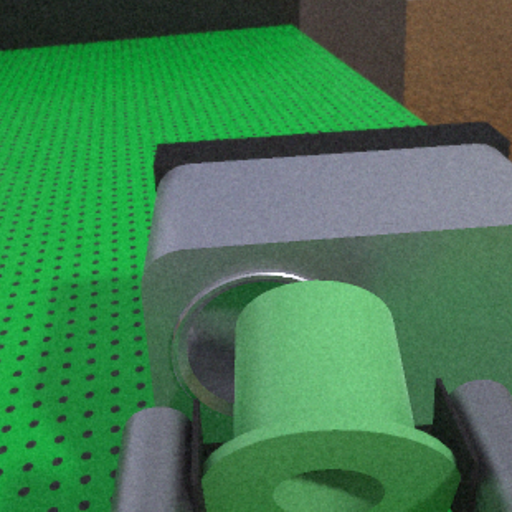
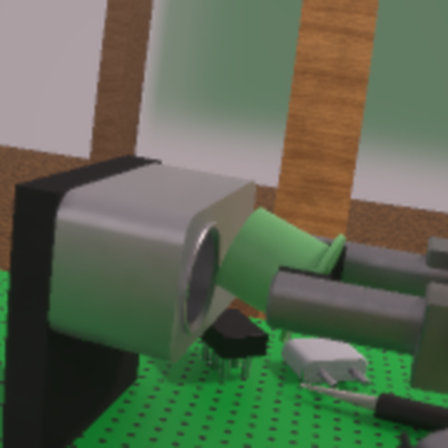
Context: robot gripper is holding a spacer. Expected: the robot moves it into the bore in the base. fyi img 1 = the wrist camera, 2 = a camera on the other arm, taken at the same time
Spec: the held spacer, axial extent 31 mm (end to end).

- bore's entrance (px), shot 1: (263, 352)
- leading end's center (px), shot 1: (314, 330)
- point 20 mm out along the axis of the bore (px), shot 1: (271, 422)
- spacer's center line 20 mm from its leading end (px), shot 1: (322, 427)
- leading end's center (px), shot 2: (239, 246)
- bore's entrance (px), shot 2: (204, 279)
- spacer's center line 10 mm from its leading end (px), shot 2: (263, 260)
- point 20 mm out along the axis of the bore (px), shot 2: (259, 291)
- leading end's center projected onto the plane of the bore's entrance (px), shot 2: (216, 242)
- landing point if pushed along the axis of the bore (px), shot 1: (307, 305)
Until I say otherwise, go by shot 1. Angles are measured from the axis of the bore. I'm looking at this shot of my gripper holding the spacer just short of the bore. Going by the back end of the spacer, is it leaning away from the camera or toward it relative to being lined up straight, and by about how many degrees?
Away from the camera, 18°
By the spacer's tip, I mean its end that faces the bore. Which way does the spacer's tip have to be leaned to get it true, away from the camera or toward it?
Away
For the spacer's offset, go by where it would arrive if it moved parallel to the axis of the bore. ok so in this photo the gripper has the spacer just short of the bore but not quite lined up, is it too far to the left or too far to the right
too far to the right
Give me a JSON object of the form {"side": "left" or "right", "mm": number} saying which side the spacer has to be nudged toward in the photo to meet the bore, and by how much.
{"side": "left", "mm": 11.4}
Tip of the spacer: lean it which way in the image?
Left
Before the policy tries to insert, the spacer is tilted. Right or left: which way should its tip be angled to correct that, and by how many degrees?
Left, 6 degrees
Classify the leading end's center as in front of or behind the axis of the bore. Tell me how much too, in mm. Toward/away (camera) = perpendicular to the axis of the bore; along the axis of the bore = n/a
10.2 mm in front
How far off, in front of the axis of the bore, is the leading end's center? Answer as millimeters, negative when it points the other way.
10.2
